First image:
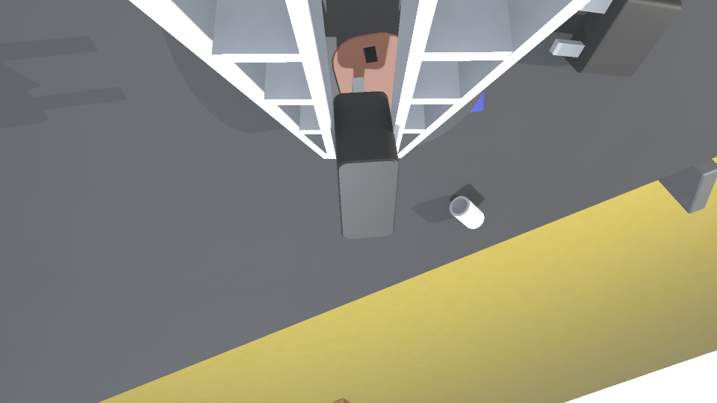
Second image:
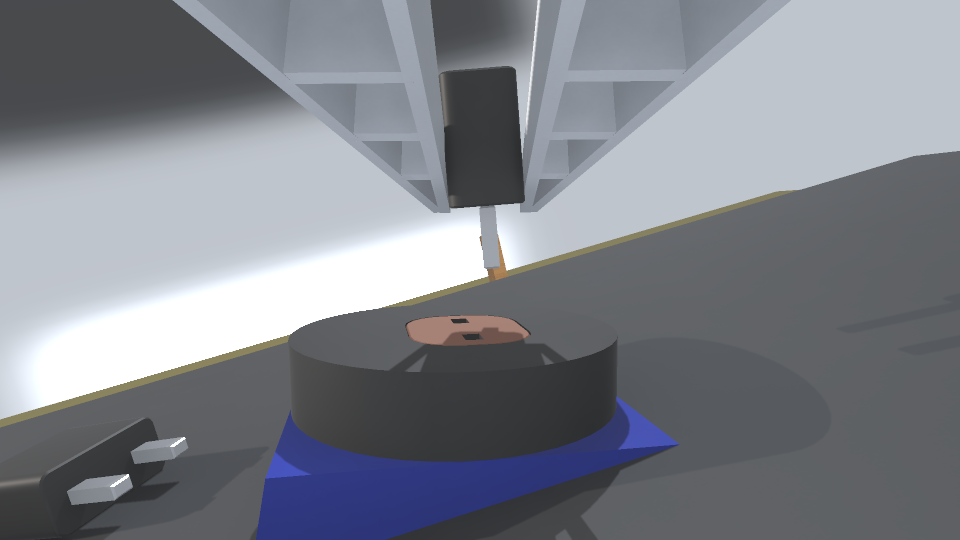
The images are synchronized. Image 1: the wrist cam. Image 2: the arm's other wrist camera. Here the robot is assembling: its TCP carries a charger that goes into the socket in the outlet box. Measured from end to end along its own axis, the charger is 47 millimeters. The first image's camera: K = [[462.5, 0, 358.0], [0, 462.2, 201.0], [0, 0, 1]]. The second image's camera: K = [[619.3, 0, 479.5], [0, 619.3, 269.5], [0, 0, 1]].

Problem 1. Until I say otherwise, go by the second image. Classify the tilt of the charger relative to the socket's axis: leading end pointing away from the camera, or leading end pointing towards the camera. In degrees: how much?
0 degrees
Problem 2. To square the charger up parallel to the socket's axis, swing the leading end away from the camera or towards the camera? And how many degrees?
0 degrees
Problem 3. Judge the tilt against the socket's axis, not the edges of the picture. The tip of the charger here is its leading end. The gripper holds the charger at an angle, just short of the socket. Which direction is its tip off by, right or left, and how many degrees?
Right, 4 degrees
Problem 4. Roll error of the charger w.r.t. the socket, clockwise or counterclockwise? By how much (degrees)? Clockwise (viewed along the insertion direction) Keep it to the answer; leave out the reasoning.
11 degrees clockwise
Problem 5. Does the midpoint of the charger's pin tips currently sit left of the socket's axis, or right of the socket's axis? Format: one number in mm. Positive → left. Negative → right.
-7.1
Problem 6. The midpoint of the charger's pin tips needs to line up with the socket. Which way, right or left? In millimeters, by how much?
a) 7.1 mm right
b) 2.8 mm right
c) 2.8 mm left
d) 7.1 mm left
d
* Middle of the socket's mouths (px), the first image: (375, 77)
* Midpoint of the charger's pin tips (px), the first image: (357, 107)
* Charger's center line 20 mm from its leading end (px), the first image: (361, 143)
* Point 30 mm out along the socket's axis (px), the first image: (377, 128)
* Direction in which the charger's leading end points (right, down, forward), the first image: [-0.07, -0.78, 0.62]
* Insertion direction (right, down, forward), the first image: [0.00, -0.78, 0.62]
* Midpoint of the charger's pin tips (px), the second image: (491, 263)
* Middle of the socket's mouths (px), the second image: (465, 328)
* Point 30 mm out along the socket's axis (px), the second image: (464, 218)
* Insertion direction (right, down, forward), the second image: [0.01, 0.99, 0.11]
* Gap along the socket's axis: 17.7 mm
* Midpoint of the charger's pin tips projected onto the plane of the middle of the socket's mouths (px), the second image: (491, 327)
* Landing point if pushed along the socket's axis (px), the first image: (357, 78)
